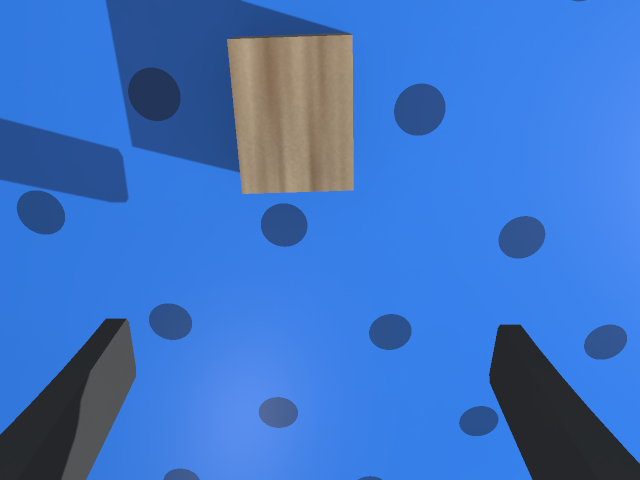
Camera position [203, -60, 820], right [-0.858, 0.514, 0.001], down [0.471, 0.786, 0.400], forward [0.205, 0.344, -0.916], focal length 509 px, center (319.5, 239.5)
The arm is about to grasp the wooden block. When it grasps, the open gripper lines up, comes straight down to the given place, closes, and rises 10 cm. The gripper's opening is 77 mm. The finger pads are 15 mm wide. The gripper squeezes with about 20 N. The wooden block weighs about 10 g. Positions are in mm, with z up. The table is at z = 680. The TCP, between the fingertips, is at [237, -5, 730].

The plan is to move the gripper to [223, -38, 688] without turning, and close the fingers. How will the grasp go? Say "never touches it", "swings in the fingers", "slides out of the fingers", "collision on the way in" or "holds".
holds
